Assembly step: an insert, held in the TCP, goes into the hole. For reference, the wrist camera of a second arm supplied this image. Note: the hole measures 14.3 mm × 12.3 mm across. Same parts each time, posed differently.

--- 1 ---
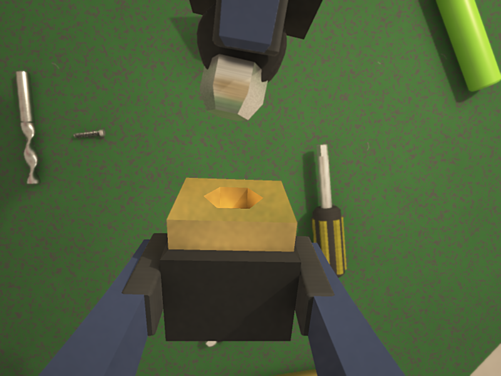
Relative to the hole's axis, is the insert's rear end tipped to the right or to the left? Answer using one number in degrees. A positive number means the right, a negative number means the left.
10
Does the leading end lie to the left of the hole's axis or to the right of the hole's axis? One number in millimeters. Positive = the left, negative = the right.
2
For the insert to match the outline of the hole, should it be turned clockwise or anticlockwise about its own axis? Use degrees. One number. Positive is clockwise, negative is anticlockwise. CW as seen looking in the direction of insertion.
-3
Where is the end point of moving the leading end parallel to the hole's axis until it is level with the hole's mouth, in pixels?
[225, 210]
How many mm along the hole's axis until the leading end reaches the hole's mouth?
20 mm

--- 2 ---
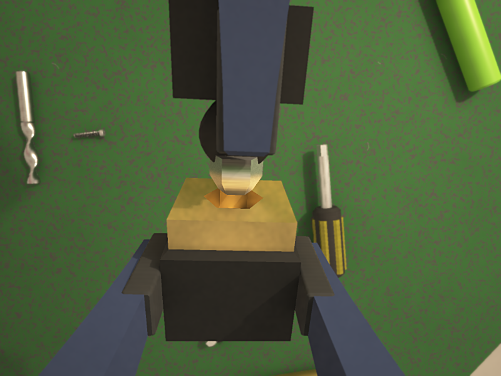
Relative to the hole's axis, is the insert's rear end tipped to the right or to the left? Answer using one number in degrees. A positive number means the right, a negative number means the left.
0
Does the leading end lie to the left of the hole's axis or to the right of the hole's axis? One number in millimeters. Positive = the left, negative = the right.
0
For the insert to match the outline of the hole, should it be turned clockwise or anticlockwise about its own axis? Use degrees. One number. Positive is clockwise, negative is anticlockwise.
0
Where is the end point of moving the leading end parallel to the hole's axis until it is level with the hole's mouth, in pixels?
[235, 196]
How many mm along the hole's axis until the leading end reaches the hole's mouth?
2 mm

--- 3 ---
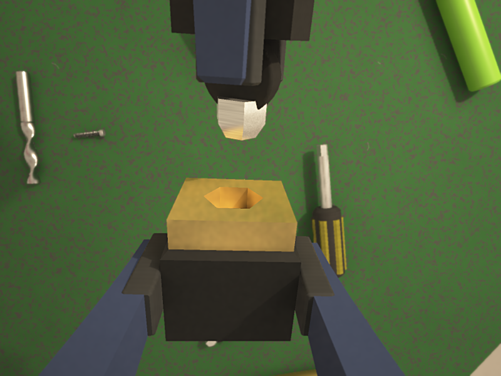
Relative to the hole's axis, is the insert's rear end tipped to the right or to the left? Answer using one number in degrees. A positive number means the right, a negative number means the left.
0
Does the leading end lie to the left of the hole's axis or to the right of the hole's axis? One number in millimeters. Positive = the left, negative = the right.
-1
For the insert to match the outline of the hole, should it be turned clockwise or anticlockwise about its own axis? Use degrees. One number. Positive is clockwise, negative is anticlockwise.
-24
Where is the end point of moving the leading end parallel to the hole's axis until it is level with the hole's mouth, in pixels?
[237, 188]
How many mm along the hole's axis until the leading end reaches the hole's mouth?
14 mm

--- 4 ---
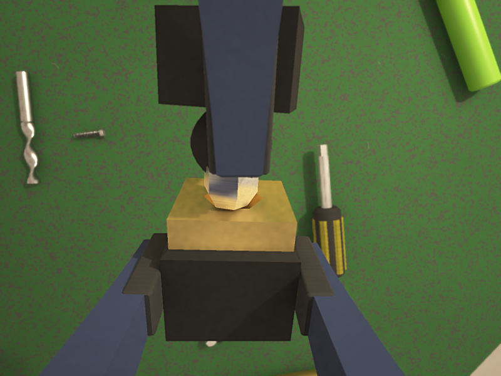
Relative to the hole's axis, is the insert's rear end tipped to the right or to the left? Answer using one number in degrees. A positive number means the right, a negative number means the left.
0
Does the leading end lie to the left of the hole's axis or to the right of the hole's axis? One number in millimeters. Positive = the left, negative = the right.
1
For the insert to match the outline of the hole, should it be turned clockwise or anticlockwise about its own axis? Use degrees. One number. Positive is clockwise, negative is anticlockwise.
-15
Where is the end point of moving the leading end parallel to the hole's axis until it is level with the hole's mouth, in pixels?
[229, 204]
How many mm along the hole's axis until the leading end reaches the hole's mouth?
0 mm

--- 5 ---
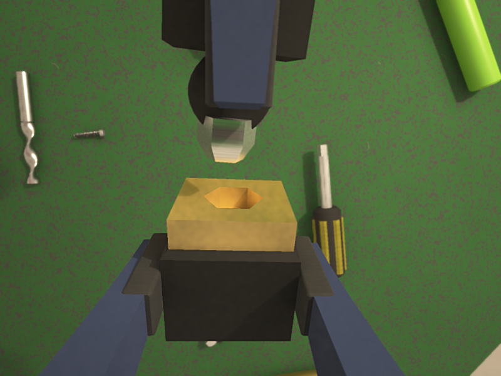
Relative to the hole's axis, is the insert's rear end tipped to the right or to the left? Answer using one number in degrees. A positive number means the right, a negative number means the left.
4
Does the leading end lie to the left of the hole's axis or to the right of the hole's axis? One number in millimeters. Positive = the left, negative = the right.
2
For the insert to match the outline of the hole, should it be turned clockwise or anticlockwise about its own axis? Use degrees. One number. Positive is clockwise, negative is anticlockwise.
4
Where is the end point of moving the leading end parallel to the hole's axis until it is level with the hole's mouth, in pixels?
[223, 201]
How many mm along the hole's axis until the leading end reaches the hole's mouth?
10 mm
